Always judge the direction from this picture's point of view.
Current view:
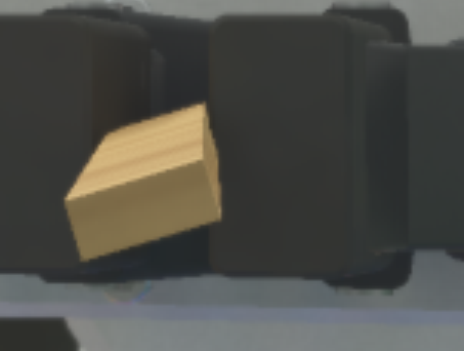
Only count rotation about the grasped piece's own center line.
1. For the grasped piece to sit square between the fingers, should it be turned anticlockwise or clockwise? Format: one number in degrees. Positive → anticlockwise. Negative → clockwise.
-17
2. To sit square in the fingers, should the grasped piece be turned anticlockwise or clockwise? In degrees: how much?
clockwise, 17°
